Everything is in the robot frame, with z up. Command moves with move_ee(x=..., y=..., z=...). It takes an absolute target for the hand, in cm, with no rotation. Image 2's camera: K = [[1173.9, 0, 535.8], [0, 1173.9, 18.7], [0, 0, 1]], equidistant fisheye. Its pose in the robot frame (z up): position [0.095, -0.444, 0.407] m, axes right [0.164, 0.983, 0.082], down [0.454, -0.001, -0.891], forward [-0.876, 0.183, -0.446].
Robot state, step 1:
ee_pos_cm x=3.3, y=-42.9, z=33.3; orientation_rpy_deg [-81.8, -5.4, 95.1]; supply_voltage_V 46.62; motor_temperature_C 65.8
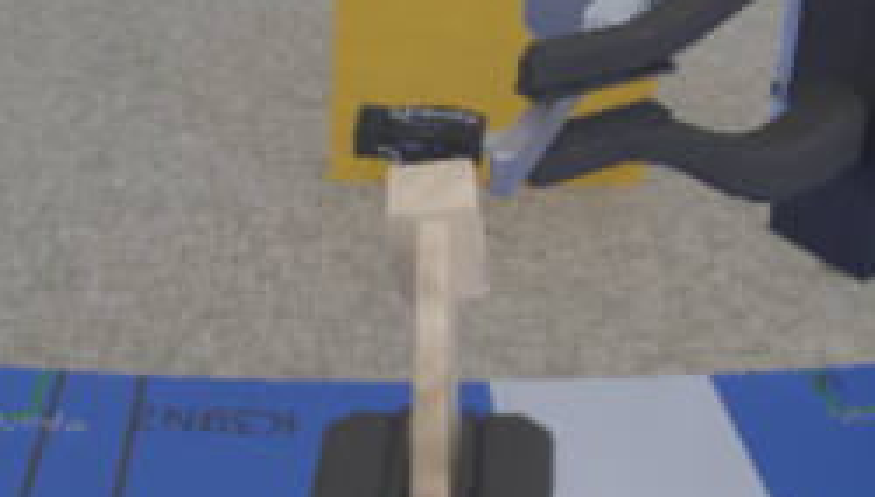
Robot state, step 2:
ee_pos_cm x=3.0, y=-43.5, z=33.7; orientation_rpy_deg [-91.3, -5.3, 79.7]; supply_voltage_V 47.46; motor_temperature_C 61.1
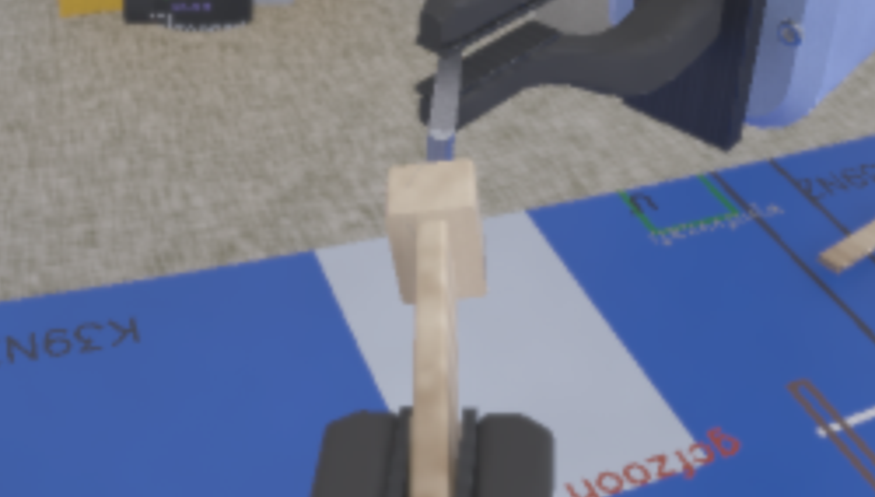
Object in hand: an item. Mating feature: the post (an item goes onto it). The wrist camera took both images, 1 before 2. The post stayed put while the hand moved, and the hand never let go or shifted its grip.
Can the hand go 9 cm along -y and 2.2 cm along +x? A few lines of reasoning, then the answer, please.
Now at x=3.0, y=-43.5, z=33.7
Move by x=2.2, y=-9.0, z=0.0
x: 3.0 + 2.2 = 5.2
y: -43.5 - 9.0 = -52.5
z: 33.7 + 0.0 = 33.7
So: move_ee(x=5.2, y=-52.5, z=33.7)
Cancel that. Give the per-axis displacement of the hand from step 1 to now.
x=-0.3, y=-0.6, z=0.4
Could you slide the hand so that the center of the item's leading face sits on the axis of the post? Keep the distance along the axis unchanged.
move_ee(x=3.0, y=-43.5, z=33.6)
